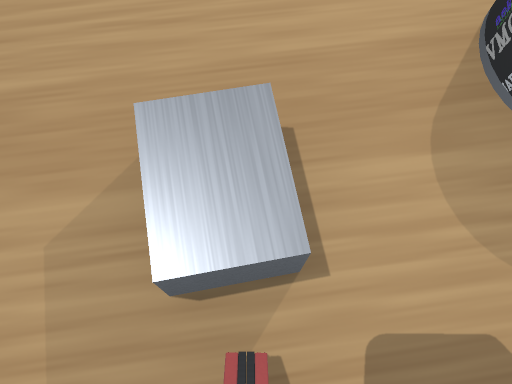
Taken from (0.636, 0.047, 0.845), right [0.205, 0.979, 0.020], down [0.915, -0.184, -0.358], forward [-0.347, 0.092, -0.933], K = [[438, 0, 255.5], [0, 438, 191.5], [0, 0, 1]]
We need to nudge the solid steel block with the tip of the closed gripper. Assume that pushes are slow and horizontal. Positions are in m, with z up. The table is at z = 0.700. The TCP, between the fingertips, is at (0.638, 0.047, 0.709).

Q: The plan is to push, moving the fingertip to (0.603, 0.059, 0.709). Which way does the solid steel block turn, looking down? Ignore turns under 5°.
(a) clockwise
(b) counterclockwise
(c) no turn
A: b
